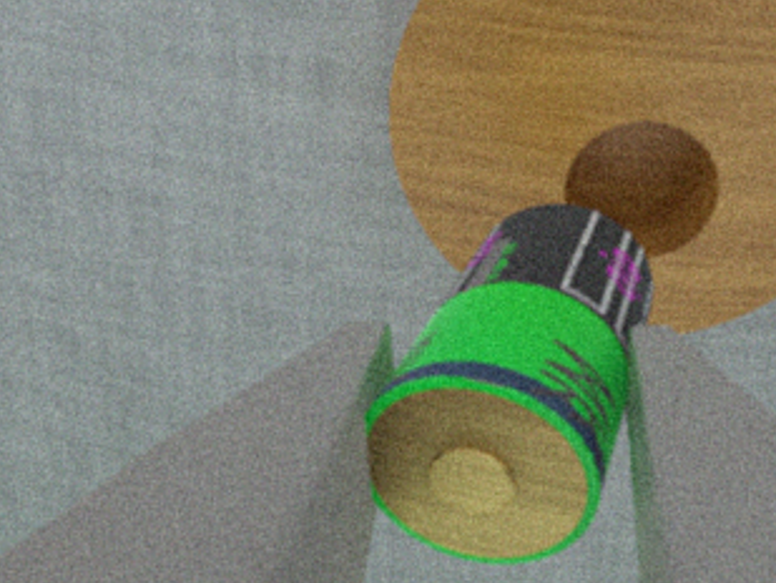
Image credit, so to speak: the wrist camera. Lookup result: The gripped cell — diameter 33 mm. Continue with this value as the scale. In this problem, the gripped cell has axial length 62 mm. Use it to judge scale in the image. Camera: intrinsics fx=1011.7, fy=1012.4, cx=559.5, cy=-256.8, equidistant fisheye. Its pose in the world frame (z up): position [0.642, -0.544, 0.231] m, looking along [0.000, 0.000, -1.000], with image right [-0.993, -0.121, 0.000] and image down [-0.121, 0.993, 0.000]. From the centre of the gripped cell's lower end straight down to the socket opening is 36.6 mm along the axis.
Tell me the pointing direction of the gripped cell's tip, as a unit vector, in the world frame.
[-0.20, 0.03, -0.98]
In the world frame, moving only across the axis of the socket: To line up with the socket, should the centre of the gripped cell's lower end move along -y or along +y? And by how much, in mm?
-y, 4 mm
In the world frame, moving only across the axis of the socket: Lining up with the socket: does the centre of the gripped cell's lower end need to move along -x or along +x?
-x
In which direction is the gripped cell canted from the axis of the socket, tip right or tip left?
right
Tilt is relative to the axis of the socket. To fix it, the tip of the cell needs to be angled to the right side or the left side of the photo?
It needs to be angled to the left side.
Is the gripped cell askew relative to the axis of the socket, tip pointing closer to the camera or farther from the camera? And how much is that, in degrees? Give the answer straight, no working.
farther, 4°
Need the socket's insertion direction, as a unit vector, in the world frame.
[0.00, 0.00, -1.00]
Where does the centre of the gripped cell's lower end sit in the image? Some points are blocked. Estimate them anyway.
(563, 283)
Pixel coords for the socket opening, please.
(642, 191)
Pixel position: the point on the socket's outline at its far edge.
(647, 257)
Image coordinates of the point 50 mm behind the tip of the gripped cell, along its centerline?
(494, 433)
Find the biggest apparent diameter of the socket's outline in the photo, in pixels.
156 px
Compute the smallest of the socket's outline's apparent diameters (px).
135 px
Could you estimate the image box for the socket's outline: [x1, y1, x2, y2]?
[563, 121, 719, 257]
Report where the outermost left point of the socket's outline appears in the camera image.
(564, 199)
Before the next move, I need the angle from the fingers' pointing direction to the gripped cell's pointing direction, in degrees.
12°
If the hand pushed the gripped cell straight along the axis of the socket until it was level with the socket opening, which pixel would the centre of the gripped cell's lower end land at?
(562, 199)
